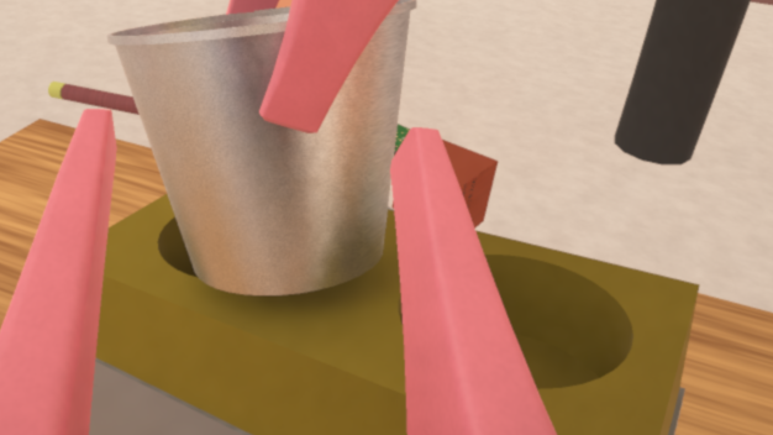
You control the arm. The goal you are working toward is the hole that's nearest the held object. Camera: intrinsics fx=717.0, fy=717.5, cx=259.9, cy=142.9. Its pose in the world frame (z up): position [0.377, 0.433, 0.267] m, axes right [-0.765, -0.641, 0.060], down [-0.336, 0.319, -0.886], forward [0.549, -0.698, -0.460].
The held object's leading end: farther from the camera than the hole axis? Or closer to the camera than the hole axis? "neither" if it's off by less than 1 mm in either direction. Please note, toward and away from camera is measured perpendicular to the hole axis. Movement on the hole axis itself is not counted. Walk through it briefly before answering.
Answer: Leading end at [287, 254], hole at [245, 232]
Gap along the axis ≈ 6.2 mm
Pushed straight in, it lands at [289, 273]
Its miss has a component of 43.3 px closer to the camera
Scale that way ≈ 1.71 px/mm
Offset = 43.3 / 1.71 = 25.3 mm
Answer: closer
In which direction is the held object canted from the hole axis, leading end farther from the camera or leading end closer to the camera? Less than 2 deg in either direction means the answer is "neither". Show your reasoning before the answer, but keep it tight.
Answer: If it were straight, the held object would be seen about 59° from end-on
It's seen about 68° from end-on
Its rear end leans 68 - 59 = 9° farther from the camera, so its leading end points closer to the camera
Answer: closer
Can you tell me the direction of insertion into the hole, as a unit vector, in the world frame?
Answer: [-0.16, -0.01, -0.99]
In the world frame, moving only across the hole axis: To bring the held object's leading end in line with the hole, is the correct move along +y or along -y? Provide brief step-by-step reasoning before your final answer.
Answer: Move right ≈ -12.3 mm, along [-0.74, -0.67, 0.12]
Move farther from the camera ≈ 25.3 mm, along [0.66, -0.75, -0.09]
y: -12.3 × -0.67 + 25.3 × -0.75 = -10.7 mm
Answer: -y
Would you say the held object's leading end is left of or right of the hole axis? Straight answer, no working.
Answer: right
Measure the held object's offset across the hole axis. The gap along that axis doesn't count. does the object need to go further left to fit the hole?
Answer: yes
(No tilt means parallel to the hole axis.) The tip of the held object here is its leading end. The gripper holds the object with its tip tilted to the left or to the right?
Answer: The tip is tilted to the right.
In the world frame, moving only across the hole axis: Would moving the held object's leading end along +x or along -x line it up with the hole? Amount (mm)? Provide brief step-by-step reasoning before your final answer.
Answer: Move right ≈ -12.3 mm, along [-0.74, -0.67, 0.12]
Move farther from the camera ≈ 25.3 mm, along [0.66, -0.75, -0.09]
x: -12.3 × -0.74 + 25.3 × 0.66 = 25.8 mm
Answer: +x, 25.8 mm
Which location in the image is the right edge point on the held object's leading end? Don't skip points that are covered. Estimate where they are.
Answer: [381, 243]
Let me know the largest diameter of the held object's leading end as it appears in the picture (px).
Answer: 188 px
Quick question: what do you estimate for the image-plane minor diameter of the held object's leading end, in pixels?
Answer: 71 px
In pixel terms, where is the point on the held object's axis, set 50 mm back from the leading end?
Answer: [268, 79]
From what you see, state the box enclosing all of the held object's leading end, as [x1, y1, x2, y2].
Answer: [194, 221, 382, 295]
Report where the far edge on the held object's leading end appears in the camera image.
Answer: [283, 223]
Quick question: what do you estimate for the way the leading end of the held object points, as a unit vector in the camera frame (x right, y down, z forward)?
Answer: [0.11, 0.97, 0.22]
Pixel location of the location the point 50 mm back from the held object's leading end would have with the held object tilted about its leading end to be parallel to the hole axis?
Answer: [277, 85]
